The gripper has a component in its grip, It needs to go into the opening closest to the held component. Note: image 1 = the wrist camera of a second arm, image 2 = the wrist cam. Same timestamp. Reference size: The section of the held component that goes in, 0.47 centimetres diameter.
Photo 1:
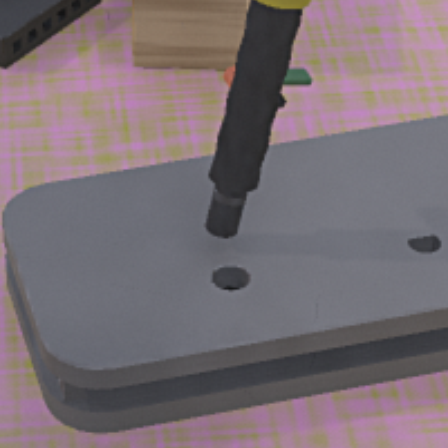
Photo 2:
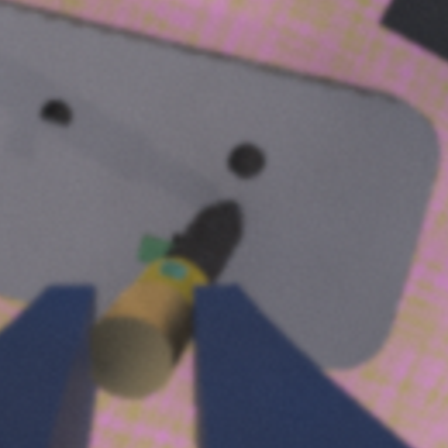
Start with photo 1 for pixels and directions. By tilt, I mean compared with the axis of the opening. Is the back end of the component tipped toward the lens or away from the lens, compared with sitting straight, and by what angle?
Away from the lens, 7°

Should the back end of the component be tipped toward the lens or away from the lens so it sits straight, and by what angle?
Toward the lens, 7°

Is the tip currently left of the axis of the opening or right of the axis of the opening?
left

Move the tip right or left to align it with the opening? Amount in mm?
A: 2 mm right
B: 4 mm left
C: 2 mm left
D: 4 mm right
A

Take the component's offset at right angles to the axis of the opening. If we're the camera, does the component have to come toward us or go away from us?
toward us

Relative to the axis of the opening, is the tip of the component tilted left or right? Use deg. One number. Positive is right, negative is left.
-10
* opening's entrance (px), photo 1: [230, 277]
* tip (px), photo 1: [221, 229]
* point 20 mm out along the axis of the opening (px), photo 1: [235, 160]
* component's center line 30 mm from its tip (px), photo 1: [268, 37]
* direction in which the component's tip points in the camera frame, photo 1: [-0.13, 0.81, 0.58]
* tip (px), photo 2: [228, 214]
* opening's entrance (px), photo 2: [246, 161]
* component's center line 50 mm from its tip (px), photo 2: [143, 335]
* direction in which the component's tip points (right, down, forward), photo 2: [0.22, -0.01, 0.97]
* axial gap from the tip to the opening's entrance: 2 mm
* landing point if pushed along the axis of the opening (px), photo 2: [227, 210]
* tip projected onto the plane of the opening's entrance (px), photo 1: [220, 242]
